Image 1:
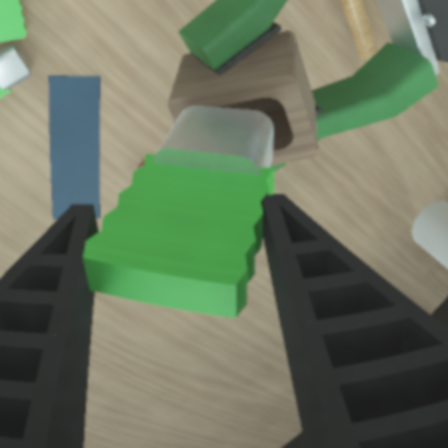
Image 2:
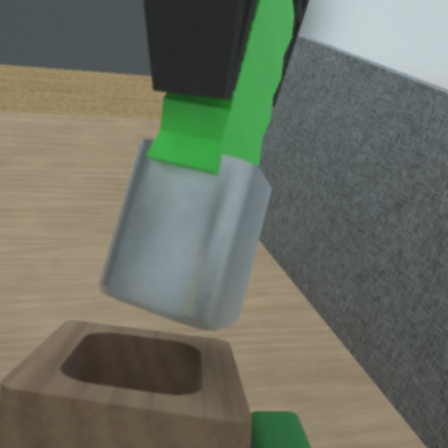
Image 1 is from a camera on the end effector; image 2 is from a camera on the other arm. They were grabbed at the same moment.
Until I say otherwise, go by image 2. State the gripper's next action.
Tilt the grasped fitting's tail end 11 degrees left and 4 degrees towards the camera, pivoting on its leading end. Turn it 16 degrees counterclockwise, as seen from its tail end. Shift the grasped fitting 4.4 mm left and 2.7 mm towards the camera. Then slide it straight in.
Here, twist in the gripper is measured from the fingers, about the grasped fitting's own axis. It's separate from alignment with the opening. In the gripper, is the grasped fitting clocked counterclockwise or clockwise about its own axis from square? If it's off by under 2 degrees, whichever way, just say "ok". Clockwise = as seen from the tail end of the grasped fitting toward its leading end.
ok
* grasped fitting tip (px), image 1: (226, 137)
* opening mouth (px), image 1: (244, 130)
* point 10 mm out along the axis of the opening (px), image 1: (241, 153)
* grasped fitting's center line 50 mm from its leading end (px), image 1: (170, 263)
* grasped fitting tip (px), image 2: (170, 307)
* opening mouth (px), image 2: (136, 358)
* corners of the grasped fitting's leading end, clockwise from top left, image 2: (89, 289), (144, 289), (238, 322), (208, 333)
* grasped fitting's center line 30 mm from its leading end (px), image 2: (221, 124)
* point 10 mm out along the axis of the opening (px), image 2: (143, 289)
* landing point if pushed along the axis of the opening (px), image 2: (166, 356)
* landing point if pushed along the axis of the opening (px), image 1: (229, 120)
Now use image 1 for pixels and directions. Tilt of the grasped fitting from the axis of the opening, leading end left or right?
right
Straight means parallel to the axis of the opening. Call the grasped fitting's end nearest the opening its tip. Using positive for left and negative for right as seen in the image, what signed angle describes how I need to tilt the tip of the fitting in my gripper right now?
8°
